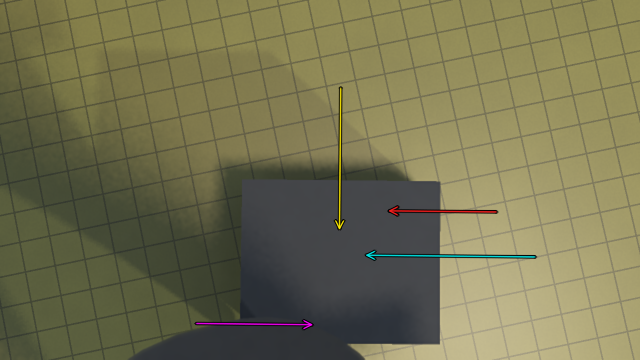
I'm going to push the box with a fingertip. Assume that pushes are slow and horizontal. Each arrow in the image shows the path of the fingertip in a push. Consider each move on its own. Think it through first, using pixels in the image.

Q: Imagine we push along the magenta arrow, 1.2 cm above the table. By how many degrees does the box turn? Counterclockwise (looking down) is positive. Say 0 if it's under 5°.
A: Center of mass: (338, 259)
Path: (196, 323) to (311, 324)
Looking along the push, its line passes 2.3 cm right of the center of mass.
Pushing on the right turns it counterclockwise.
Answer: 30

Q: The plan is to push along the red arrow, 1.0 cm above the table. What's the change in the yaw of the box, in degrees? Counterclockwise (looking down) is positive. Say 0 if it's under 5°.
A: Center of mass: (338, 259)
Path: (496, 211) to (389, 210)
Looking along the push, its line passes 1.7 cm right of the center of mass.
Pushing on the right turns it counterclockwise.
Answer: 19
